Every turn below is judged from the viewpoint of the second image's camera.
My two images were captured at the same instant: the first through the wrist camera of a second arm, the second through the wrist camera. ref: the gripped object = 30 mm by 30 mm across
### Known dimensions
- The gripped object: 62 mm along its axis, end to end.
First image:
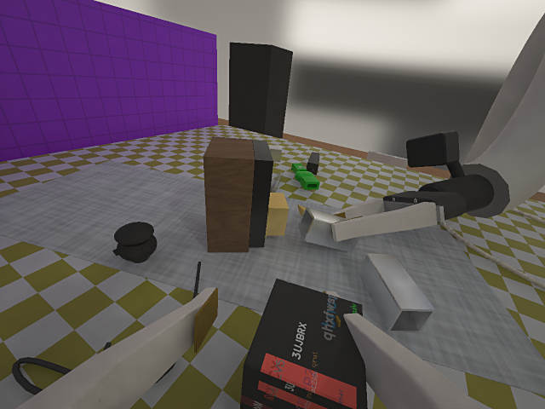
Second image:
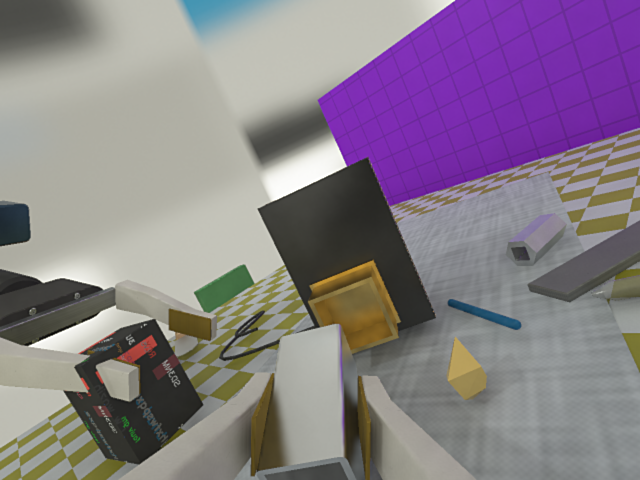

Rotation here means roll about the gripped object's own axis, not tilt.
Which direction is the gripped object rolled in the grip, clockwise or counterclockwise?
counterclockwise

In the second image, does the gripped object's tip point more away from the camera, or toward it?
away
